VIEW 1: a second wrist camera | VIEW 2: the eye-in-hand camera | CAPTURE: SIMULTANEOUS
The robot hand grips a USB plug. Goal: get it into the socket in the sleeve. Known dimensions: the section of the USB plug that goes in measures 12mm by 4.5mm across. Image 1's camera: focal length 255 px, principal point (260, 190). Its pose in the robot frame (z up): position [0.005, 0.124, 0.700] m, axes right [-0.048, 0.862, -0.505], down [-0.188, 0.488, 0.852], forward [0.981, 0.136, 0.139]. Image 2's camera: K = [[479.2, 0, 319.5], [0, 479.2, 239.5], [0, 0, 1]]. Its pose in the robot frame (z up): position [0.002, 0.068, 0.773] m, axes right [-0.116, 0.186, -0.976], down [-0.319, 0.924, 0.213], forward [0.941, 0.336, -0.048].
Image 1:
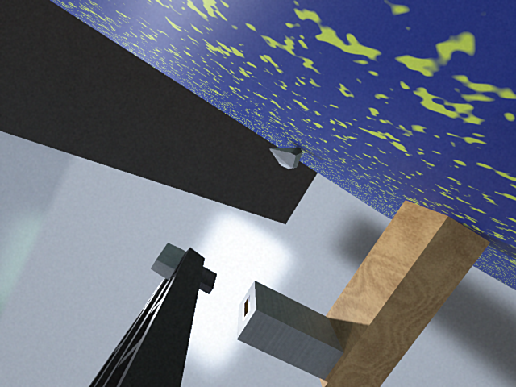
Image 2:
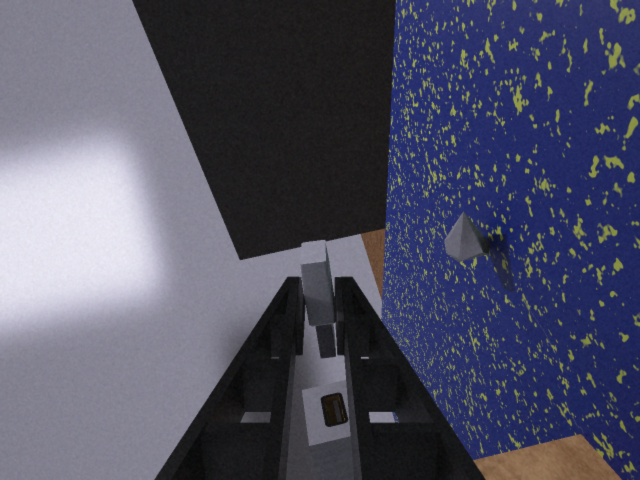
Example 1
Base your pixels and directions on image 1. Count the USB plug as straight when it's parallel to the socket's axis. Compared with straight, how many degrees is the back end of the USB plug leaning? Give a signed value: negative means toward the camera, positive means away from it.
-2°
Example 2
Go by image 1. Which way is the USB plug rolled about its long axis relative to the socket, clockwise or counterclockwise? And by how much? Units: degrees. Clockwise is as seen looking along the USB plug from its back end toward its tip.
clockwise, 7°
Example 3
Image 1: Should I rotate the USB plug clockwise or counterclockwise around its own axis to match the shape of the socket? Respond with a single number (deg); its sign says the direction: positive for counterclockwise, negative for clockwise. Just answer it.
+7
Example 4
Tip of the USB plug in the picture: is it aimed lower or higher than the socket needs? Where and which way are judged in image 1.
lower
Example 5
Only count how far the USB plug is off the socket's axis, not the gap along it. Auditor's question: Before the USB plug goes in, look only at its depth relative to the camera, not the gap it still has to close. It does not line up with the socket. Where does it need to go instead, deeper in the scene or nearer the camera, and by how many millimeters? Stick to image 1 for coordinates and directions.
Nearer the camera, 1 mm
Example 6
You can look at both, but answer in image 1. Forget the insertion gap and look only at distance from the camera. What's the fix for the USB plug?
Move it toward the camera.
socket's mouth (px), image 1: (246, 307)
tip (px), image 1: (213, 283)
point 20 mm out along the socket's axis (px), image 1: (211, 290)
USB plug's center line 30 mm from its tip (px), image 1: (160, 255)
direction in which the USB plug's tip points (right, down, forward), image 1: [0.84, 0.52, 0.16]
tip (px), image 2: (328, 346)
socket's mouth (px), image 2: (333, 409)
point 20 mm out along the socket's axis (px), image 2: (321, 353)
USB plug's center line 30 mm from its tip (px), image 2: (313, 253)
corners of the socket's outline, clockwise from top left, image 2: (323, 398), (338, 394), (344, 420), (328, 424)
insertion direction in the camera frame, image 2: [0.19, 0.92, 0.34]
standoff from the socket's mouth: 21 mm
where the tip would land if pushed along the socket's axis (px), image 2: (340, 402)
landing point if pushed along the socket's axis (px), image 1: (248, 301)
